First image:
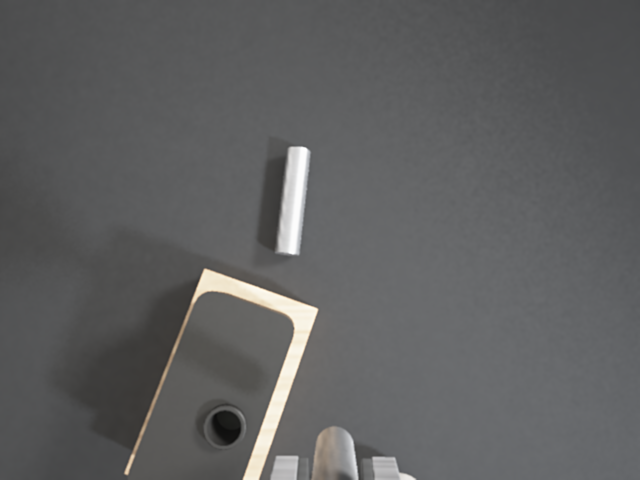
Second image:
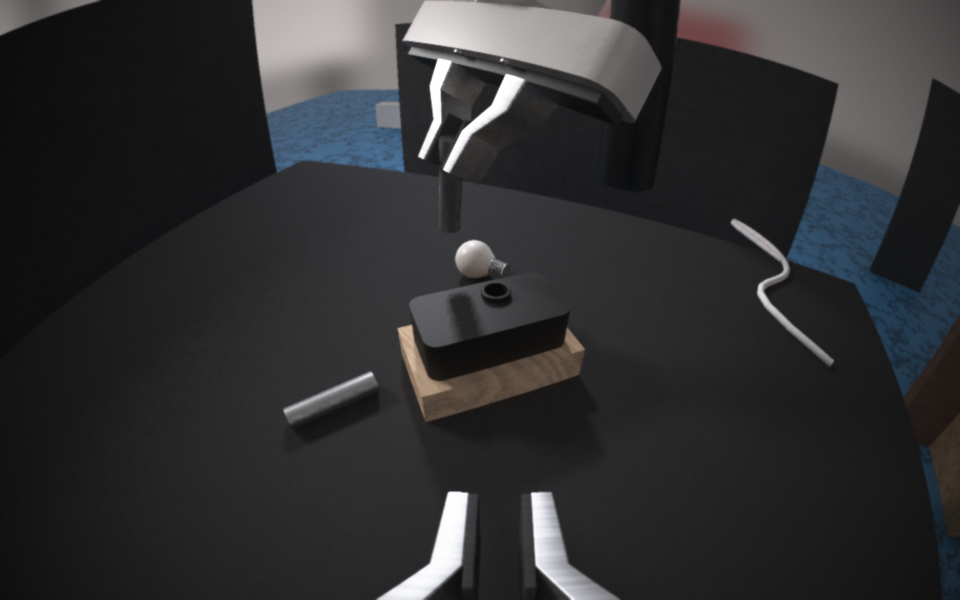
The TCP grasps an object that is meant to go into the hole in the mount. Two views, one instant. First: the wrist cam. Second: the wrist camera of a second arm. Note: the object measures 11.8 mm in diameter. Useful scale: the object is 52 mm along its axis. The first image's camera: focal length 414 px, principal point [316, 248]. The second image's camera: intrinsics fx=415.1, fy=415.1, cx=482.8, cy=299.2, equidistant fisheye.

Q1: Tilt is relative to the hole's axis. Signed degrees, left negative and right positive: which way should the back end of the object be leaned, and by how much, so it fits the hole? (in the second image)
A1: -3°
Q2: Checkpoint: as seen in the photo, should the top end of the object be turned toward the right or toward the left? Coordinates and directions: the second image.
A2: left
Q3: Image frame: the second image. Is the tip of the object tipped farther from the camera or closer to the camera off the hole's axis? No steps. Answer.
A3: farther
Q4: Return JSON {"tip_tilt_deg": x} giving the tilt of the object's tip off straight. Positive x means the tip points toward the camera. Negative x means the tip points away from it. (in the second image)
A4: {"tip_tilt_deg": -4}
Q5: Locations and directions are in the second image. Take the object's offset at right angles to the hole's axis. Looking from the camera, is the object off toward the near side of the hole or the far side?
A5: Far side
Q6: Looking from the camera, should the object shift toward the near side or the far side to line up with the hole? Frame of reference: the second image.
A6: Near side
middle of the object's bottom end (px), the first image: [334, 446]
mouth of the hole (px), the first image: [224, 428]
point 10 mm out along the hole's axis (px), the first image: [219, 437]
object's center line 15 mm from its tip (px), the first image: [334, 464]
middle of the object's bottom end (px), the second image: [449, 227]
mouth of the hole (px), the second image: [496, 289]
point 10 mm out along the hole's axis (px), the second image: [496, 273]
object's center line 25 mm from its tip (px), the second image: [450, 186]
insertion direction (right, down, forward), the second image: [0.00, 0.80, 0.61]
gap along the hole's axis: 21.3 mm
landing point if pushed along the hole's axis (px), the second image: [451, 260]
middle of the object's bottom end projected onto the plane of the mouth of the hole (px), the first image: [329, 425]
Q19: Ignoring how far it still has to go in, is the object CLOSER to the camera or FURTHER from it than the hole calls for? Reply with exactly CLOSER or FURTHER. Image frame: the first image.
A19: CLOSER
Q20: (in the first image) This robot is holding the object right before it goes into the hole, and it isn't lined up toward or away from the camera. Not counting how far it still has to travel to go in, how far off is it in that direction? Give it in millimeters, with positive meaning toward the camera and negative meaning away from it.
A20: +5.7 mm
